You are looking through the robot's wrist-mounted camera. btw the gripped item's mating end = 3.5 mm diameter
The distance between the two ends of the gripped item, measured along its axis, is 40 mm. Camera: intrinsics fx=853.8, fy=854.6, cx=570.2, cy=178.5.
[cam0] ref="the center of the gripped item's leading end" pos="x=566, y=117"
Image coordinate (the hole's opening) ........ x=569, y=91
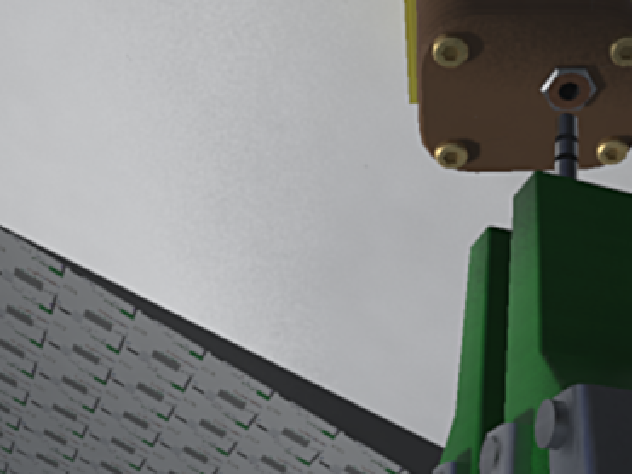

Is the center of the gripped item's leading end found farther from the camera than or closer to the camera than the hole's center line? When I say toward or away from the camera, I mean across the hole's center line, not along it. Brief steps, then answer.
Tip at x=566, y=117, hole at x=569, y=91
Gap along the axis ≈ 12.4 mm
Pushed straight in, it lands at x=556, y=73
Its miss has a component of 20.1 px closer to the camera
Scale that way ≈ 4.96 px/mm
Offset = 20.1 / 4.96 = 4.1 mm
Answer: closer
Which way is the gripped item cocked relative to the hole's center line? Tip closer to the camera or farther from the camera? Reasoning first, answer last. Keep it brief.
If it were straight, the gripped item would be seen about 37° from end-on
It's seen about 55° from end-on
Its back end leans 55 - 37 = 18° farther from the camera, so its tip points closer to the camera
Answer: closer
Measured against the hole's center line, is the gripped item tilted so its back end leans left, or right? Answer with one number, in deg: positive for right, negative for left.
-11
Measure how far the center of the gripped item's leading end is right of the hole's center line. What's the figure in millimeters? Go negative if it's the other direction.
-1.4
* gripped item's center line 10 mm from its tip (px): x=566, y=172
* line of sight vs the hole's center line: 35°
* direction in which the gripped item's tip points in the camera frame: [0.00, -0.85, 0.52]
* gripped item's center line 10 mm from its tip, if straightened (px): x=576, y=157
